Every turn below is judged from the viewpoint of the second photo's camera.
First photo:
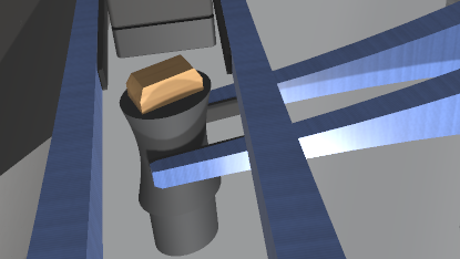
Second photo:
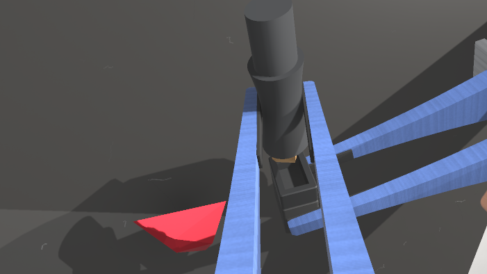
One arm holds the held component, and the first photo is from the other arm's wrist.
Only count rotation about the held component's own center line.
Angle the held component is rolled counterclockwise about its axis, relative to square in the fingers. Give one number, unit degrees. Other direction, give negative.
-13
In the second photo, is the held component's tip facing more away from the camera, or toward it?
away
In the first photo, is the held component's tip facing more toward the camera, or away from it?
toward
